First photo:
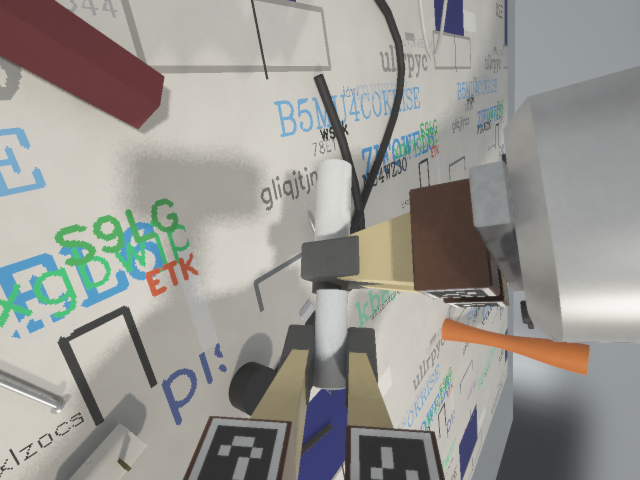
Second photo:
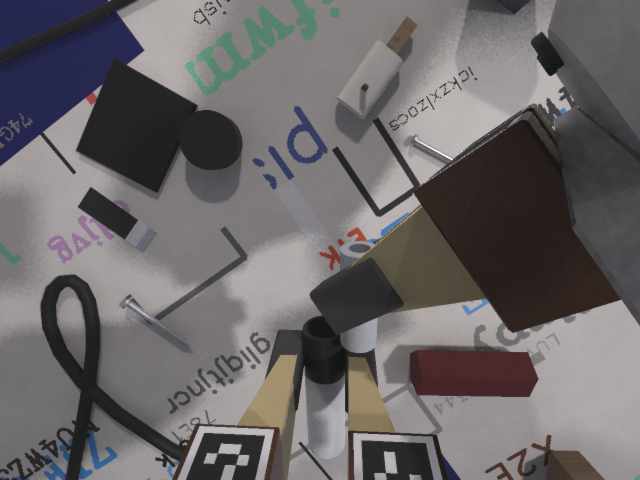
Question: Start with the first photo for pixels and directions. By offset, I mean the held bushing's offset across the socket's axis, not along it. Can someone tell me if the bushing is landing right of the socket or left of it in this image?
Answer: It's landing right of it.

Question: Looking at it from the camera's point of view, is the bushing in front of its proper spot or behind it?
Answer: front
